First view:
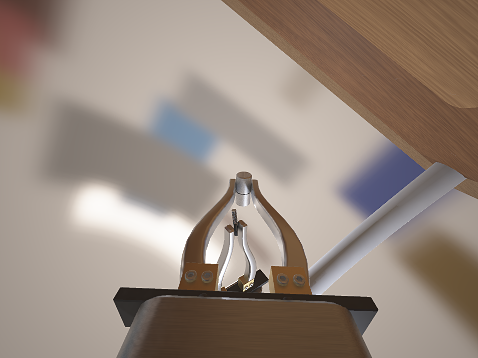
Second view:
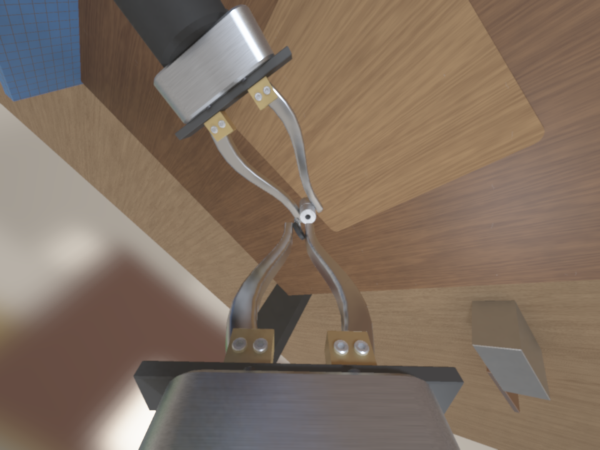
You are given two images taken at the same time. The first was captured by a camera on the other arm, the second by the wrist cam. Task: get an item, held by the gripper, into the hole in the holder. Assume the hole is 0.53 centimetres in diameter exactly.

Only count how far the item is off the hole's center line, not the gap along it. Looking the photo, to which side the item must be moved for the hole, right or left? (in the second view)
Right
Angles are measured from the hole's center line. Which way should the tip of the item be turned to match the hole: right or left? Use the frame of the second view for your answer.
Right
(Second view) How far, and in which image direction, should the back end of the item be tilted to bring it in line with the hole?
5° to the left
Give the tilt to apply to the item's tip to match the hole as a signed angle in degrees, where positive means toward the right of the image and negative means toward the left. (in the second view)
+5°
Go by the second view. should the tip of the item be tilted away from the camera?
no
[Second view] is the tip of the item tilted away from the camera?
yes
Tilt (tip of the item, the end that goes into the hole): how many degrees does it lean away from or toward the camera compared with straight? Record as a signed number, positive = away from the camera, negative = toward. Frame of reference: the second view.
4°
